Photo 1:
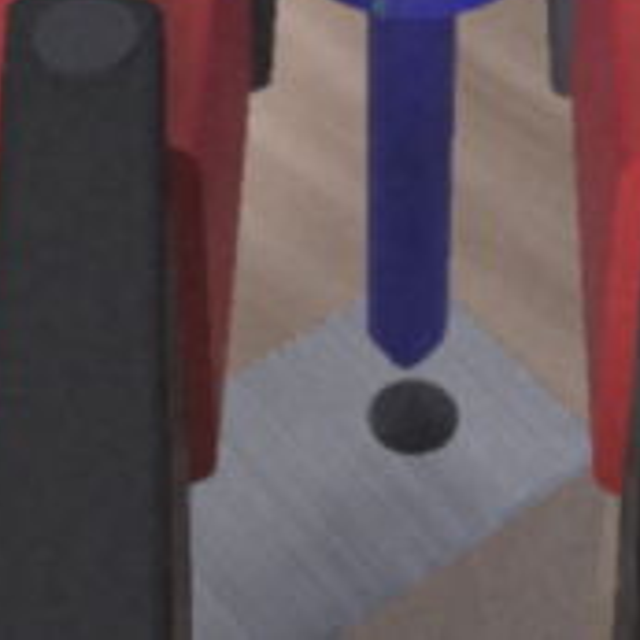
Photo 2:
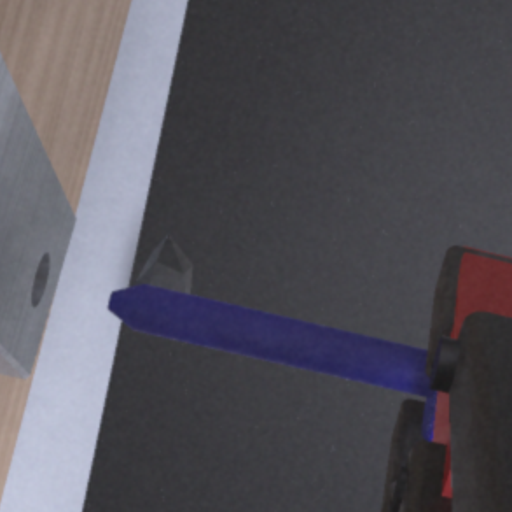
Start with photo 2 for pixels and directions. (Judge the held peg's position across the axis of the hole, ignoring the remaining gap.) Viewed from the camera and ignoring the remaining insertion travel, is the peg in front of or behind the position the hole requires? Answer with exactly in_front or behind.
in_front
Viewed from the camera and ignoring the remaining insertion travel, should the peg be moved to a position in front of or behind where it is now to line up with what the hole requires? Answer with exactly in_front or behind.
behind
